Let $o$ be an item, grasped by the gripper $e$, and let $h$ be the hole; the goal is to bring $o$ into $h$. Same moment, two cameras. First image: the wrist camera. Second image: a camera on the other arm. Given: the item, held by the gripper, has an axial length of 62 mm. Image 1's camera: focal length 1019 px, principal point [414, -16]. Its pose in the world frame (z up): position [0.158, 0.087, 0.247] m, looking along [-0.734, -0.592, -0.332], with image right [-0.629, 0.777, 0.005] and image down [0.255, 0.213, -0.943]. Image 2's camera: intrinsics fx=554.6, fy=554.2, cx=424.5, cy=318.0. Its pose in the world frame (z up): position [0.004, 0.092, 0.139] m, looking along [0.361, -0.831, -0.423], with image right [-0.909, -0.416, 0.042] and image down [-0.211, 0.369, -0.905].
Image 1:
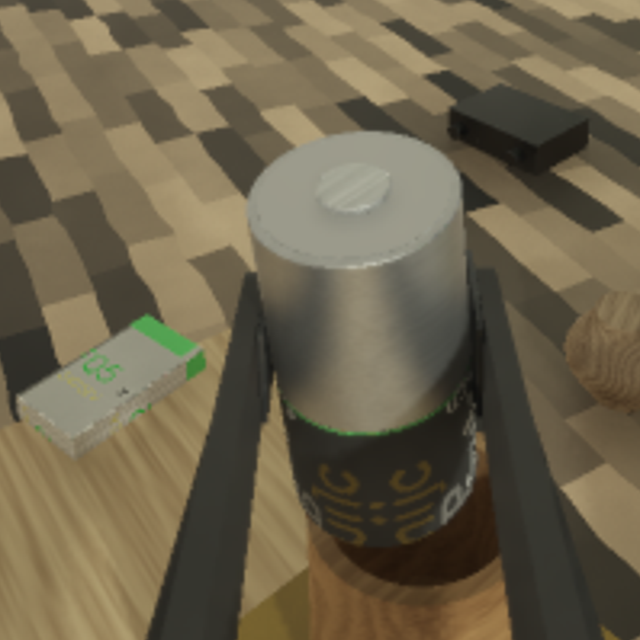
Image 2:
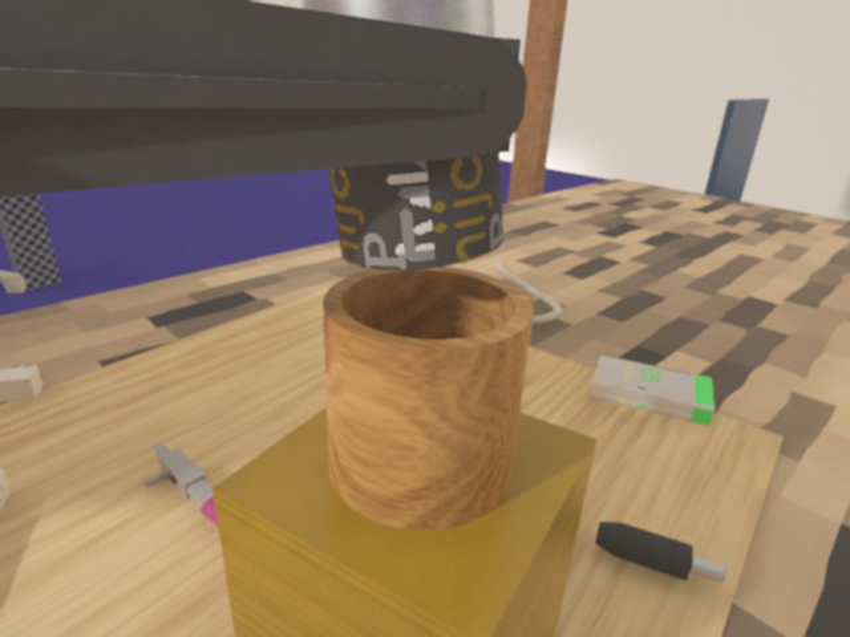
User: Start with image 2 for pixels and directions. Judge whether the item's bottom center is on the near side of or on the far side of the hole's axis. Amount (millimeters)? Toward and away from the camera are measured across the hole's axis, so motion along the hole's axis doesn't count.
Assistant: far side, 6 mm

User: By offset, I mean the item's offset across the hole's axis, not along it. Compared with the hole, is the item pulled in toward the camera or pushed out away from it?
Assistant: Pushed out

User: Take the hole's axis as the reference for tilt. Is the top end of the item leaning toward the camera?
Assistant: No

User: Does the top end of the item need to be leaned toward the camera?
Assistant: Yes

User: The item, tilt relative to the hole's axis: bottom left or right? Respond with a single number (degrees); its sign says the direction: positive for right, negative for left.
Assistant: 8

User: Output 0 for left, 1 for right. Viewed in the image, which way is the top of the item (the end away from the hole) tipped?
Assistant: 0
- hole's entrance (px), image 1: [421, 502]
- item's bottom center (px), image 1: [385, 462]
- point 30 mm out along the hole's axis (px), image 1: [422, 369]
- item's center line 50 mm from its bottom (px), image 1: [360, 247]
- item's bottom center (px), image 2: [422, 245]
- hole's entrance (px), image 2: [428, 299]
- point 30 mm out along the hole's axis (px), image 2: [435, 145]
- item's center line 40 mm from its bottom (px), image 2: [400, 26]
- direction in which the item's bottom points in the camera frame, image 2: [0.10, 0.92, 0.39]
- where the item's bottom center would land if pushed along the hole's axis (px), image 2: [420, 288]
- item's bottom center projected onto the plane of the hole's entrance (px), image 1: [385, 502]

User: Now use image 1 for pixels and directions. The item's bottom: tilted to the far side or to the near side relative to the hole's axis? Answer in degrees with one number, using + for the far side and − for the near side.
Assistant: 7

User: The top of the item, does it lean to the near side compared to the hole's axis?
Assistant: yes

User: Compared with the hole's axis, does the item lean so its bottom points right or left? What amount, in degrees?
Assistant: right, 4°

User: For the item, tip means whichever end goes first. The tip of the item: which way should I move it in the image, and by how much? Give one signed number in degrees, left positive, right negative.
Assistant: 4°
